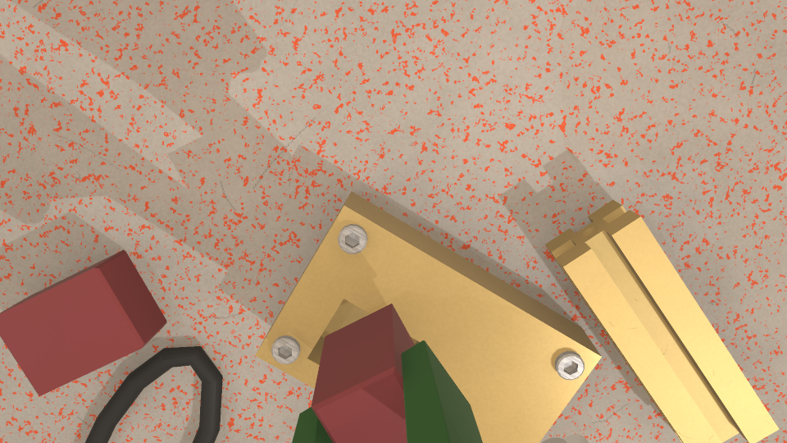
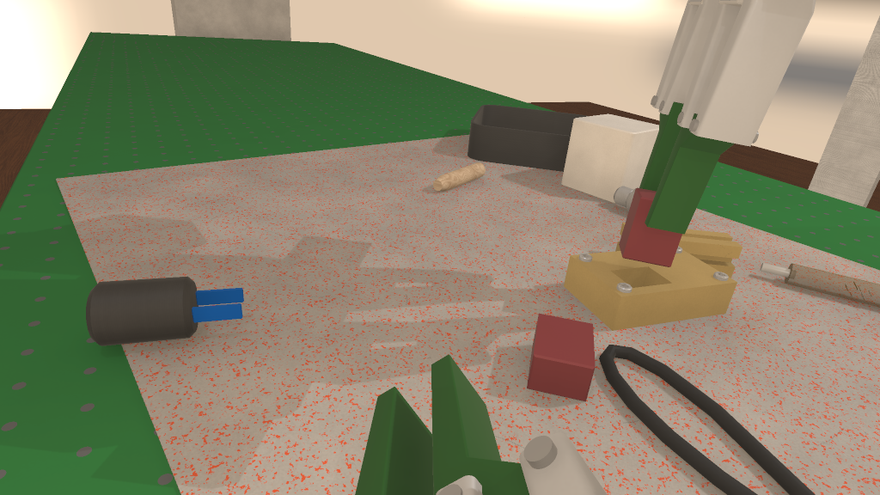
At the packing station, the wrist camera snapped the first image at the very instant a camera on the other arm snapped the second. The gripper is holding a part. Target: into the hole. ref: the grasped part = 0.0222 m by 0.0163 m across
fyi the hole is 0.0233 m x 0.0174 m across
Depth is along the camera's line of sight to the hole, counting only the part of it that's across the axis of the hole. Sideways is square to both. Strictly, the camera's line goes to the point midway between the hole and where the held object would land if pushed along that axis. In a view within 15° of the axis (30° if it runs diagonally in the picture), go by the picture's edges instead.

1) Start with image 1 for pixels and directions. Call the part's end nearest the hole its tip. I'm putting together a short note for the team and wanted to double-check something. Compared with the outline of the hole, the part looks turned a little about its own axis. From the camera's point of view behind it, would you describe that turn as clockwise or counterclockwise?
Clockwise
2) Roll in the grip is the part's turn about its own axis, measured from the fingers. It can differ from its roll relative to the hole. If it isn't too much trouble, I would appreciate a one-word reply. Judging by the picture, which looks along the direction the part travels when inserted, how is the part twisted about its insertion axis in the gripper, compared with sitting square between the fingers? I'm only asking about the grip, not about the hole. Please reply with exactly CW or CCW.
CW
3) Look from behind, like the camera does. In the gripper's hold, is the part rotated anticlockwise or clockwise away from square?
It's rotated clockwise by 6 degrees.
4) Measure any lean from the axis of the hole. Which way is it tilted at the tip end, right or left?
left
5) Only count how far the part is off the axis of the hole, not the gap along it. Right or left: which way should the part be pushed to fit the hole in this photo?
It should be pushed to the left.
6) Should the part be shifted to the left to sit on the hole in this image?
Yes
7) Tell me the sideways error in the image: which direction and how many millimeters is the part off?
Right, 3.4 mm
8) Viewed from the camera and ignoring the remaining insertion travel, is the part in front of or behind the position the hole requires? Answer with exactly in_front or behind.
in_front
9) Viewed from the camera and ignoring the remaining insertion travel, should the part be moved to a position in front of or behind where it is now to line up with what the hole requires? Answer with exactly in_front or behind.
behind
